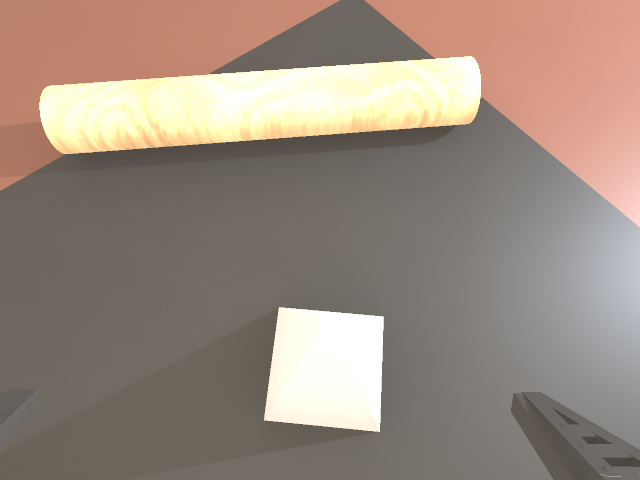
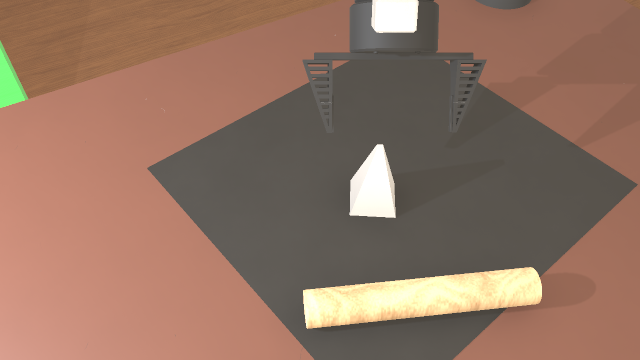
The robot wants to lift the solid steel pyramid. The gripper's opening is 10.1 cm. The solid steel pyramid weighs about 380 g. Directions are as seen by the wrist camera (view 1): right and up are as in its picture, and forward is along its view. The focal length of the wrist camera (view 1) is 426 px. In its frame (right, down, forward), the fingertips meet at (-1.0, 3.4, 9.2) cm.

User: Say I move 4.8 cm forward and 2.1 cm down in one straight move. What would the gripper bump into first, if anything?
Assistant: Nothing
